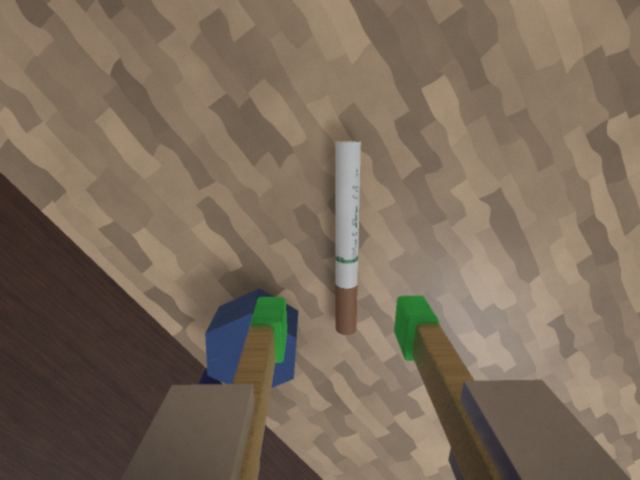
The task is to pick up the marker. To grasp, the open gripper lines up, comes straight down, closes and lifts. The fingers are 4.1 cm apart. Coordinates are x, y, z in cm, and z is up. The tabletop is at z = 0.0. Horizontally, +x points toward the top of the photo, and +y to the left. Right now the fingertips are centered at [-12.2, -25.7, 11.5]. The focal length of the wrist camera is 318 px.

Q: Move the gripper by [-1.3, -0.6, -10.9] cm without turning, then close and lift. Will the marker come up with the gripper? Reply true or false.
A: true
